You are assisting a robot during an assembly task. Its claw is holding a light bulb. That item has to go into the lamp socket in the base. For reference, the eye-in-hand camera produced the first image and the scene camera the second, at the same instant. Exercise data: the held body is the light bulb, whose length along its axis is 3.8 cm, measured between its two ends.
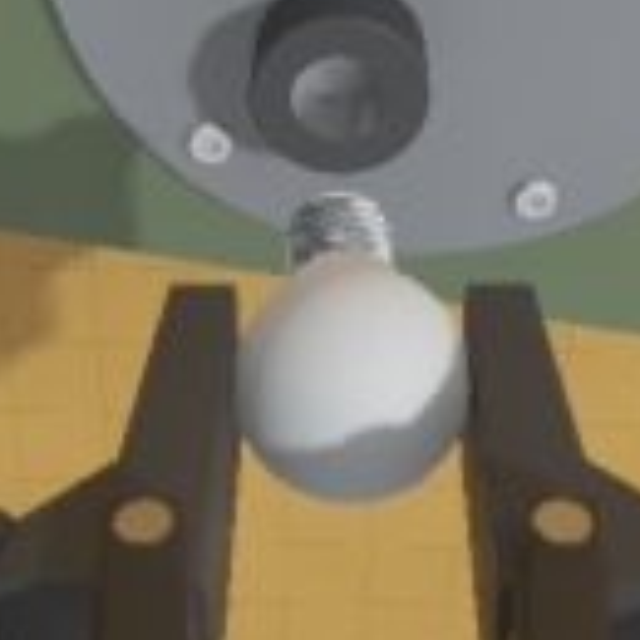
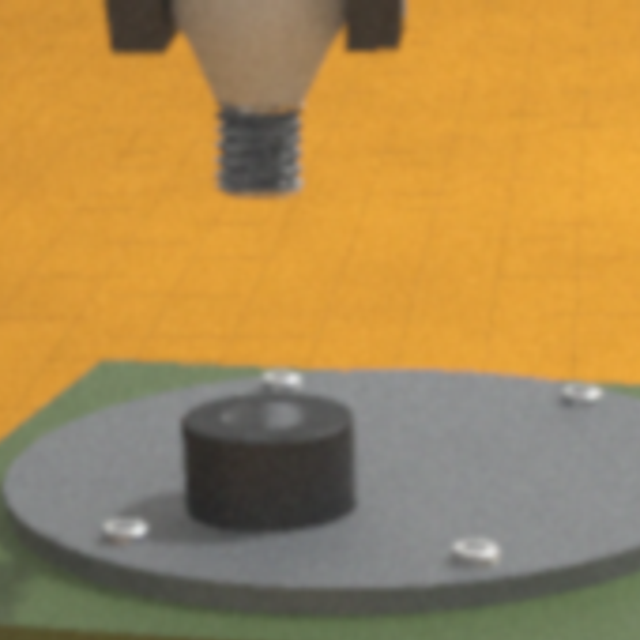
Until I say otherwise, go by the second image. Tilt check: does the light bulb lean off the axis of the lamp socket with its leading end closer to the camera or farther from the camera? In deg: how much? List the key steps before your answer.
If it were straight, the light bulb would be seen about 78° from end-on
It's seen about 78° from end-on
Its tail end leans 78 - 78 = 0°
So: 0 deg
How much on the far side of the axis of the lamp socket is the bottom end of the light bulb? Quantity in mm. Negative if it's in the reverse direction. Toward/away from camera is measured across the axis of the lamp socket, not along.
+0.1
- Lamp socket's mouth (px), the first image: (339, 99)
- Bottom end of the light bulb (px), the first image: (338, 232)
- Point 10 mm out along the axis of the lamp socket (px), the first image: (339, 138)
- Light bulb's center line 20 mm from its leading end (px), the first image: (347, 342)
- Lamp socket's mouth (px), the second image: (267, 415)
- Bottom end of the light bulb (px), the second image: (258, 190)
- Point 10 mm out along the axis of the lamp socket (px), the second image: (264, 344)
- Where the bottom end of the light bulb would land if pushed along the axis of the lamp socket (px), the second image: (267, 415)
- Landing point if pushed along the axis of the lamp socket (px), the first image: (339, 98)
